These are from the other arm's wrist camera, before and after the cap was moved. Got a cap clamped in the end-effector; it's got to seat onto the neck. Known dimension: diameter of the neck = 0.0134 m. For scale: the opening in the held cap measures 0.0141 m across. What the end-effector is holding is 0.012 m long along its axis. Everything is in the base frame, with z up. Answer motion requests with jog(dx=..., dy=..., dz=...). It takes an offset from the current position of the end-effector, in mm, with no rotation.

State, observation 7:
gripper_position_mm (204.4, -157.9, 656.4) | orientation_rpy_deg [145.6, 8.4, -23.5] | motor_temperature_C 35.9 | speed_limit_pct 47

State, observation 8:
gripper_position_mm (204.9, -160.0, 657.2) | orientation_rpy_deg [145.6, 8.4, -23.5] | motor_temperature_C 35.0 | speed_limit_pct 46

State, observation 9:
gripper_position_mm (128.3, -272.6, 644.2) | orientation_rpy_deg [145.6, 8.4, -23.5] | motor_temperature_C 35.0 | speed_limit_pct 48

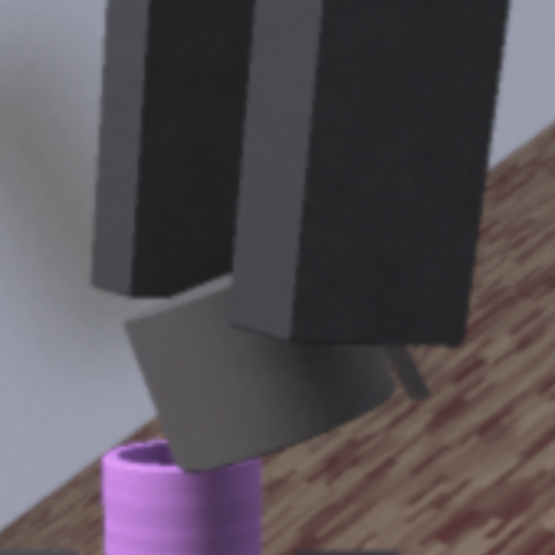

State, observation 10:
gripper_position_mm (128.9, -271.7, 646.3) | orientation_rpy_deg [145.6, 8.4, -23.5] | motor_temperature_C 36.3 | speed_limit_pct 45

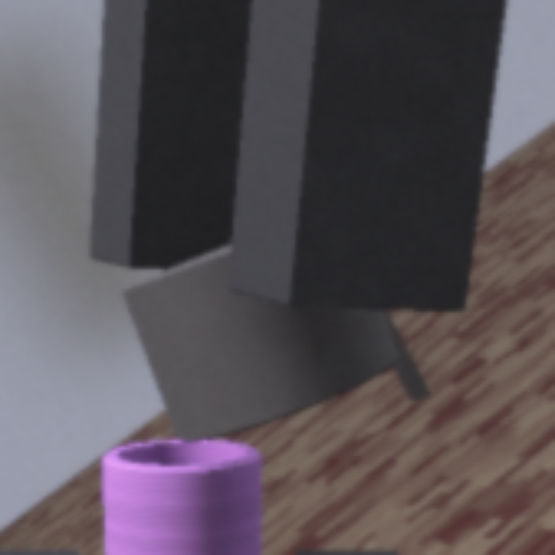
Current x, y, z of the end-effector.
(128.9, -271.7, 646.3)
